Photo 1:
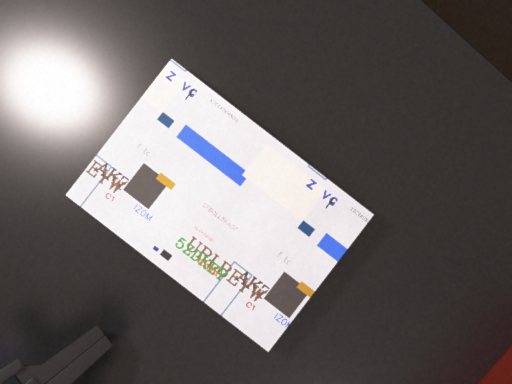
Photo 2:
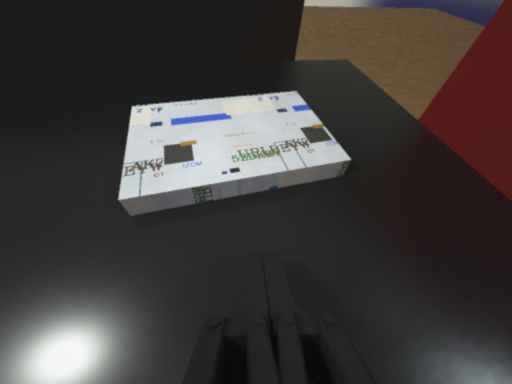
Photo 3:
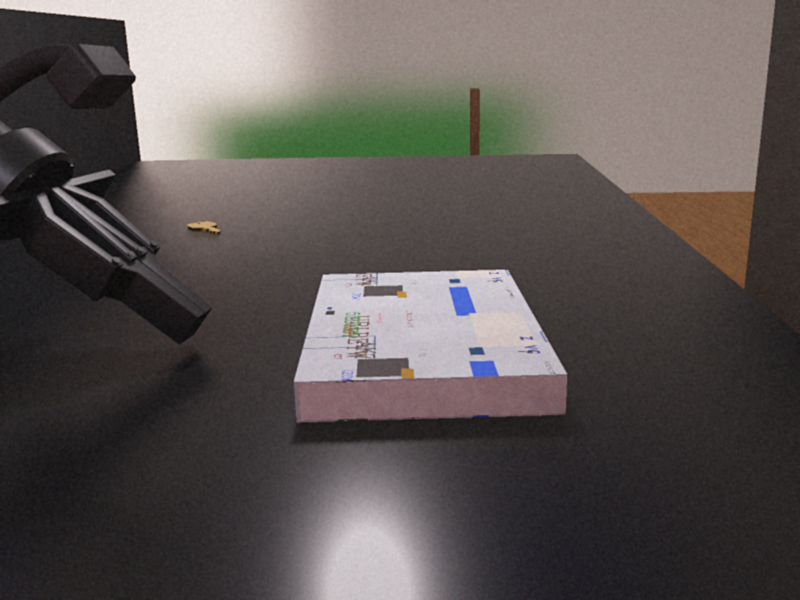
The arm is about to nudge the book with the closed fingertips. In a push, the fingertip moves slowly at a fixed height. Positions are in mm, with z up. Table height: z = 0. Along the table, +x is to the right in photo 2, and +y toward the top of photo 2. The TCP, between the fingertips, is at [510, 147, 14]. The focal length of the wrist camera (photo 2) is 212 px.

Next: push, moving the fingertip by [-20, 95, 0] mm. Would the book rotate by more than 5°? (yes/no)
no

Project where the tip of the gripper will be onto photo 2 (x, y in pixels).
[236, 159]

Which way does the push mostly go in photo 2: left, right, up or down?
up

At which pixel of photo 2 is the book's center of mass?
[232, 139]

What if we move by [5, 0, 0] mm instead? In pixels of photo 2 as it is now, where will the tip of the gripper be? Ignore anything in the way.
[268, 268]

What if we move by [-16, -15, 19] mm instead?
[230, 283]

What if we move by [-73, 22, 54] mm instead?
[107, 175]
